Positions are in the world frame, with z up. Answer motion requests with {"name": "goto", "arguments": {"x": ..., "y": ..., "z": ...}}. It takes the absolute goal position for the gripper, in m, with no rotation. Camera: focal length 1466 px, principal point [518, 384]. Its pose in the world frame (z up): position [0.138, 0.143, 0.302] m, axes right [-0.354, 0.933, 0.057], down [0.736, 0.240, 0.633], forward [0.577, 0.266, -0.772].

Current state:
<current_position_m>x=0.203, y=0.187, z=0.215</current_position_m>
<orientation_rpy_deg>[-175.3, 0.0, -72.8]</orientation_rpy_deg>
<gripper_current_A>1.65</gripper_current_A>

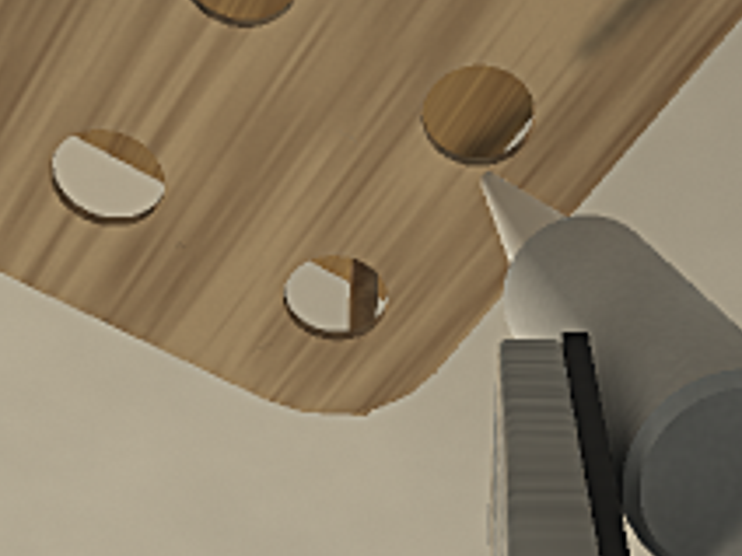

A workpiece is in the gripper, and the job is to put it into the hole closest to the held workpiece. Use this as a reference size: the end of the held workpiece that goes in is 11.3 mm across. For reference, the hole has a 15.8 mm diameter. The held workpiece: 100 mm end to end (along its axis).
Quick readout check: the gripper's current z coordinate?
0.215
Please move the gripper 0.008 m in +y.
{"name": "goto", "arguments": {"x": 0.203, "y": 0.195, "z": 0.215}}
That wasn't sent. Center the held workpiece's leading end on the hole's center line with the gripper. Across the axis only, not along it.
{"name": "goto", "arguments": {"x": 0.201, "y": 0.186, "z": 0.215}}
